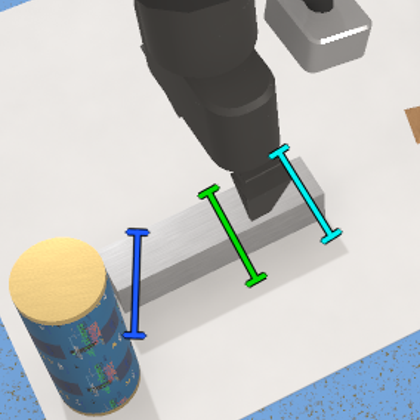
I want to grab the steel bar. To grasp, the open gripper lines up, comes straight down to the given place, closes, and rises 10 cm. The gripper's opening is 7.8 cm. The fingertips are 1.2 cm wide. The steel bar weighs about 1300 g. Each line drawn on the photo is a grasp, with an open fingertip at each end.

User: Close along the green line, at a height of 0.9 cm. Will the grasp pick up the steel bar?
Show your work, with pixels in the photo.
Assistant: Open fingertips: [208, 191] and [256, 279]
Way in: clear.
The fingers overlap it by 2.2 cm from their tips.
Width at the pads: 3.4 cm
Once gripped, the pads press on it head-on.
Weight: about 1300 g
Center of mass: [214, 233], 1.2 cm horizontally from the middle of where it's gripped
The pads can hold that.
Answer: Yes
